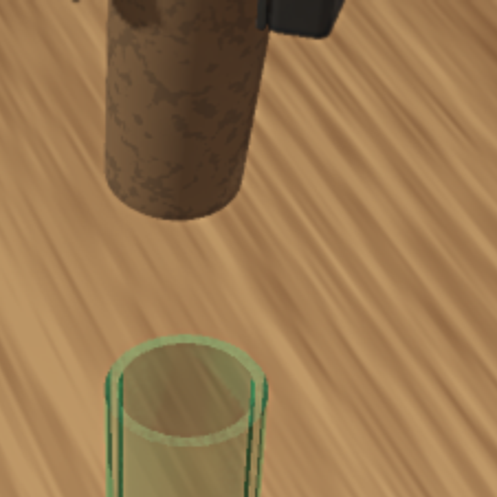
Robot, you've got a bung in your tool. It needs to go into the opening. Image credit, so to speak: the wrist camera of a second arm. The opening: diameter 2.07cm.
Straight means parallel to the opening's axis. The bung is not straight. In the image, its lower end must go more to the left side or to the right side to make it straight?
right
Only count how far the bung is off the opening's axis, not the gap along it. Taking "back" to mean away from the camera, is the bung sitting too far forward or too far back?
too far forward
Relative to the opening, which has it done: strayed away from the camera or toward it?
toward
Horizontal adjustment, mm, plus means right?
2.6 mm
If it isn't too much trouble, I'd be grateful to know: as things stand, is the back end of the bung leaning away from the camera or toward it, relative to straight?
Toward
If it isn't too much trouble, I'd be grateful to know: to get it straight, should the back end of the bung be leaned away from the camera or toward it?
Away
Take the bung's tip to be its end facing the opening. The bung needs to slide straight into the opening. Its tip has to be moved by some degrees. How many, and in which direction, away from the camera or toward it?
6 degrees, toward the camera.
